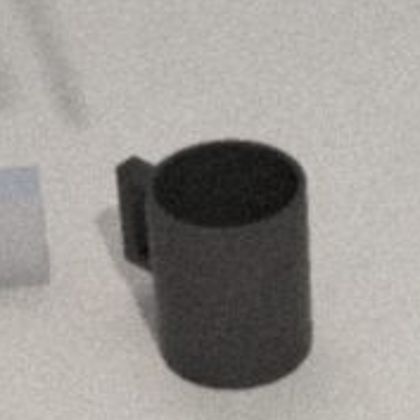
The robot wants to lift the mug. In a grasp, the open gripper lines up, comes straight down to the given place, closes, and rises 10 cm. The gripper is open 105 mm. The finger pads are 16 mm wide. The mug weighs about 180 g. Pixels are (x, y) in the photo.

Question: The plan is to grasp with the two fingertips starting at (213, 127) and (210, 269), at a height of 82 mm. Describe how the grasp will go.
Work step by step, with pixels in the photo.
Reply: Way in: clear.
The fingers overlap it by 4 mm from their tips.
Width at the pads: 68 mm
Once gripped, the pads press on it head-on.
Weight: about 180 g
Center of mass: (221, 269), 7 mm horizontally from the middle of where it's gripped
The pads can hold that.
Answer: It's held firmly, and lifts cleanly.
